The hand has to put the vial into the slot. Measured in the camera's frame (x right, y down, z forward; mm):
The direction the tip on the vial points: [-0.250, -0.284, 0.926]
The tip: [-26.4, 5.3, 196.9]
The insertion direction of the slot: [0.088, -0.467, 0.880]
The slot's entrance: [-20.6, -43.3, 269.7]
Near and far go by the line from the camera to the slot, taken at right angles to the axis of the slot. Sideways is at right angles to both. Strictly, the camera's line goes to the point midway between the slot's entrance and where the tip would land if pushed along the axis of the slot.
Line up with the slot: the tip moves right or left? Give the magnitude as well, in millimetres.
5.3 mm left
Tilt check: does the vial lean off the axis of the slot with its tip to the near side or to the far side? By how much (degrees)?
18 degrees to the far side
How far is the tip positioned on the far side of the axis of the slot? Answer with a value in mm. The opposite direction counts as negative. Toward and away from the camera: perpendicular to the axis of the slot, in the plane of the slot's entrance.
7.3
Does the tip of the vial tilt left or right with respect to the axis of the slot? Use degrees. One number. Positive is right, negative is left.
-13
